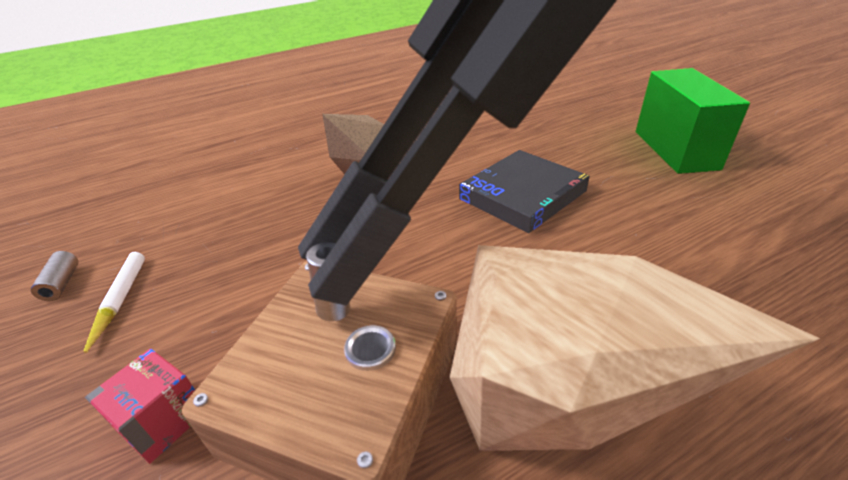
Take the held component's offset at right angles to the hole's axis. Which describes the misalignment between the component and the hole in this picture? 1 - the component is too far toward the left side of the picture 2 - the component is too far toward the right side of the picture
1
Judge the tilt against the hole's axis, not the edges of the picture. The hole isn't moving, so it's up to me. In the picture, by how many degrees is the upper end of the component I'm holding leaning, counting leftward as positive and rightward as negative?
-5°
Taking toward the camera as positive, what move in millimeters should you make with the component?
16.8 mm
